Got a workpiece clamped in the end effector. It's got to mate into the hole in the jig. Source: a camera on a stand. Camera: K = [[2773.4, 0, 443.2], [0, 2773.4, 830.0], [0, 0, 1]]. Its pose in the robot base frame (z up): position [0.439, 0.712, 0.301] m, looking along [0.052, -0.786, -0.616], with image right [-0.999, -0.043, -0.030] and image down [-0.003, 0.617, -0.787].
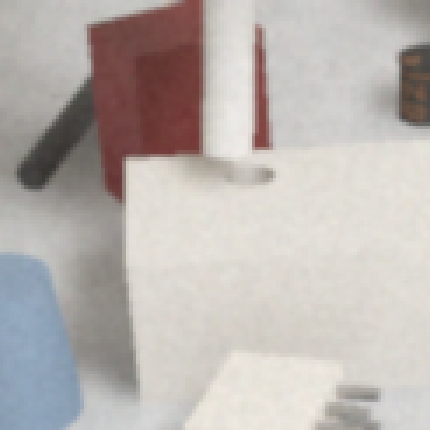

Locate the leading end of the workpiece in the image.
(227,152)

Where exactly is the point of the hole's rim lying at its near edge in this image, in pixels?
(251,186)

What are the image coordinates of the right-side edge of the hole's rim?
(275,174)

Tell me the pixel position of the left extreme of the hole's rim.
(225,177)

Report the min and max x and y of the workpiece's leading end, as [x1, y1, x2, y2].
[203, 147, 251, 158]

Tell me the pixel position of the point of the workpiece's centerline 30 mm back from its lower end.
(229,15)

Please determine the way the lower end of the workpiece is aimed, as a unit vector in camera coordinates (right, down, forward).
[-0.05, 0.89, 0.45]

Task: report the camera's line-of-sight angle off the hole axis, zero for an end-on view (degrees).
65°

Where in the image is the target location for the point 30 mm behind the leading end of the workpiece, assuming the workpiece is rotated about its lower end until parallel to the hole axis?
(216,23)

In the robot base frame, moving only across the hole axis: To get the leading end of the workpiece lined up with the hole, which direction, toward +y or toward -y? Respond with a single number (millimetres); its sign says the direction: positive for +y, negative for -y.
-2.3

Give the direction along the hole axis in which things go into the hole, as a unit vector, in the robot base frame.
[0.00, 0.00, -1.00]

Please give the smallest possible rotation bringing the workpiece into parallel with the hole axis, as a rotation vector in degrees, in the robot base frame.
[-12, 4, 0]

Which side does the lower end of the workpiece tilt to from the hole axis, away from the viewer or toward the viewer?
Toward

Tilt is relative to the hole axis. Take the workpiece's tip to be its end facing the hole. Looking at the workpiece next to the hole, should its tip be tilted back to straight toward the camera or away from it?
Its tip should be tilted back away from the camera.

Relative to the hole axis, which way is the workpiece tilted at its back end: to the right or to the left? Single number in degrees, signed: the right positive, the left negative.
6

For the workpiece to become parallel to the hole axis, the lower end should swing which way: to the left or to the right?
Right

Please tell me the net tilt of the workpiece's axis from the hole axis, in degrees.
12°
